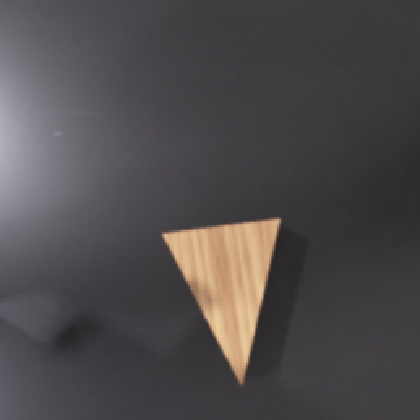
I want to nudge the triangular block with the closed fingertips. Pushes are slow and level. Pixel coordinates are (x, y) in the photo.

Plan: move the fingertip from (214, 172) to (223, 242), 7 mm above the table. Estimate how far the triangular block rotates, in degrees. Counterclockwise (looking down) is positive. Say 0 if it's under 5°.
0
